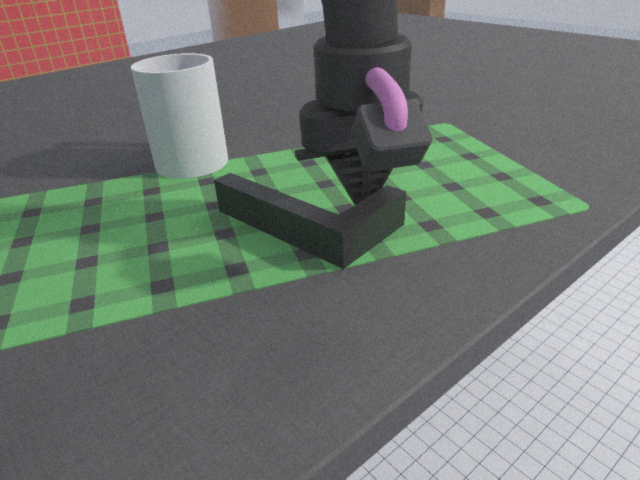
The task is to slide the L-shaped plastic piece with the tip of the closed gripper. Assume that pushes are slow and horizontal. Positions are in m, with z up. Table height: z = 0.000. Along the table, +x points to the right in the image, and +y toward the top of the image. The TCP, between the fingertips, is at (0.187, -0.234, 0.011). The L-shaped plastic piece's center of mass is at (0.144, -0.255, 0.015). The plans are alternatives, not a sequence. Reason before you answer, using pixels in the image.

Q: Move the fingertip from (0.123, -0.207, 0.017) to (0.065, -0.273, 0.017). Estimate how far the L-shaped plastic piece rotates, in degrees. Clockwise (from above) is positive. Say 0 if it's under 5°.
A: Center of mass: (308, 217)
Path: (286, 188) to (204, 231)
Looking along the push, its line passes 0.047 m right of the center of mass.
Pushing on the right turns it counterclockwise.
Answer: -42

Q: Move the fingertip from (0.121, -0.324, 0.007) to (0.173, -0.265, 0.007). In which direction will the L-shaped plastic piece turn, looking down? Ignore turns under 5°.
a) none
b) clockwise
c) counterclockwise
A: Center of mass: (308, 217)
Path: (274, 279) to (346, 231)
Looking along the push, its line passes 0.029 m right of the center of mass.
Pushing on the right turns it counterclockwise.
Answer: c

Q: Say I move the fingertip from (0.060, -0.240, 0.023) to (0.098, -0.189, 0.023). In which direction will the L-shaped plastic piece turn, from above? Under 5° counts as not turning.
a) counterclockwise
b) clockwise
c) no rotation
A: Center of mass: (308, 217)
Path: (205, 203) to (258, 174)
Looking along the push, its line passes 0.076 m left of the center of mass.
Pushing on the left turns it clockwise.
Answer: b

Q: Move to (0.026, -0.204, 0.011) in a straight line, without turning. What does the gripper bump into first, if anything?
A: Path of the gripper's tip: (361, 206) to (176, 197)
Height above the table: 0.011 m to 0.011 m
After 0.060 m, a finger hits the L-shaped plastic piece at (275, 190).
Answer: The L-shaped plastic piece

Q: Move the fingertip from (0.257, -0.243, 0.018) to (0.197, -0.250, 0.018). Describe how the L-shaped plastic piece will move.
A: Center of mass: (308, 217)
Path: (449, 201) to (376, 208)
Looking along the push, its line passes 0.001 m left of the center of mass.
That leaves almost no lever to turn it.
Answer: It slides along with almost no turn.
